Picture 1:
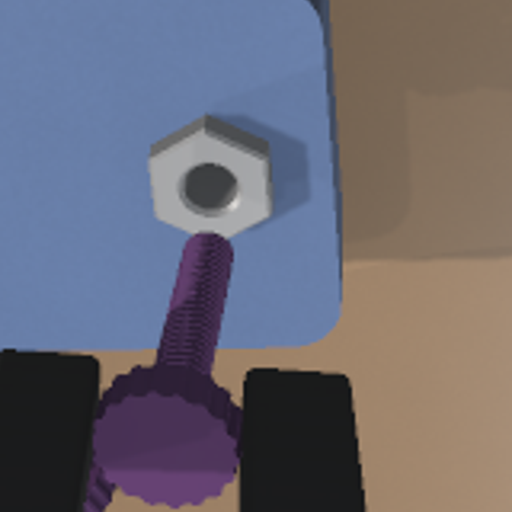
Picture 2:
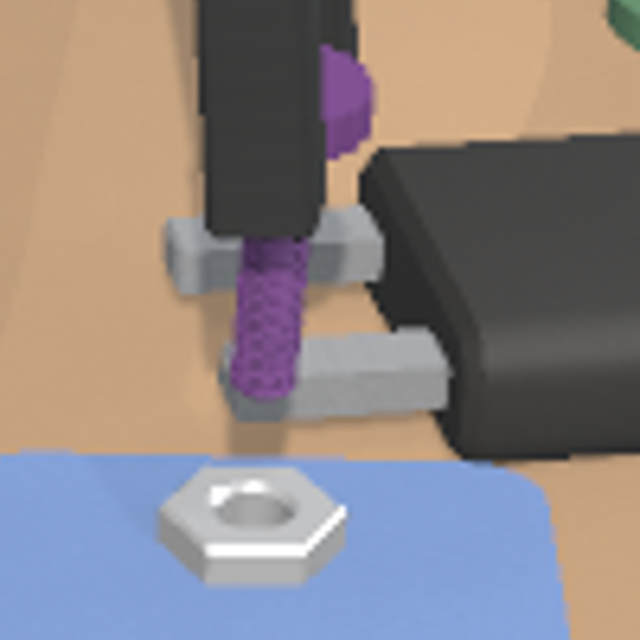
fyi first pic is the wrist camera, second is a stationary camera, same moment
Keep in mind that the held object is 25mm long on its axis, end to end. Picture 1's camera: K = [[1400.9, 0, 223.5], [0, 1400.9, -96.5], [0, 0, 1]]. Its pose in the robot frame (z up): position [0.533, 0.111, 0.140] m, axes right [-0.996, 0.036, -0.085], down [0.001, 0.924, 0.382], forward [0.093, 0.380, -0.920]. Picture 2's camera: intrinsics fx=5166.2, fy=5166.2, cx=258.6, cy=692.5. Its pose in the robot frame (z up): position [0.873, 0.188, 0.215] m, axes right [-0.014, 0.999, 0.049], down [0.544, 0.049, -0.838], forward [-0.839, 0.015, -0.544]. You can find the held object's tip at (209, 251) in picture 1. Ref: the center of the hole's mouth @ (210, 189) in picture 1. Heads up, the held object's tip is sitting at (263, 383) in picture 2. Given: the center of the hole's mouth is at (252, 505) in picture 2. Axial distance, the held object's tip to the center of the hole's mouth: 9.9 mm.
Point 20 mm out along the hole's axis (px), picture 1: (188, 319)
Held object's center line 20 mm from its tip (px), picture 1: (174, 405)
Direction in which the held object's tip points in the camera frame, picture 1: [0.13, -0.41, 0.90]
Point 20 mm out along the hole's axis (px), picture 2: (266, 264)
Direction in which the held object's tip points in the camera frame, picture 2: [-0.07, 0.81, 0.58]
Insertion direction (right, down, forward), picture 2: [-0.05, 0.84, 0.54]
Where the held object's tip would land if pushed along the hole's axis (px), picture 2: (256, 500)
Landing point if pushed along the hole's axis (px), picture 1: (218, 192)

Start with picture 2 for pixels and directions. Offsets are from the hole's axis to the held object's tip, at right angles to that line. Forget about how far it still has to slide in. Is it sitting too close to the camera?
No

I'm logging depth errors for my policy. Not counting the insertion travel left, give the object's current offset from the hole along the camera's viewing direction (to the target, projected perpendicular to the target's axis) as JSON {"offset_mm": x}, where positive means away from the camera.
{"offset_mm": 0.8}

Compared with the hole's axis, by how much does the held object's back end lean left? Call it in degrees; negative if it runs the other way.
-1.5

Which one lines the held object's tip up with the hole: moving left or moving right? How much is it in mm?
Left, 0.2 mm

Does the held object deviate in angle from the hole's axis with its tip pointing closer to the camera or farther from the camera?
Farther

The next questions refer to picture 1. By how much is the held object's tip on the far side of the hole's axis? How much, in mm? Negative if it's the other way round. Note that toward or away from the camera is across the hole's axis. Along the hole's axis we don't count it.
0.1

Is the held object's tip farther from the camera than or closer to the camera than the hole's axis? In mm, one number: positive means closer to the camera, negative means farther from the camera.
-0.1
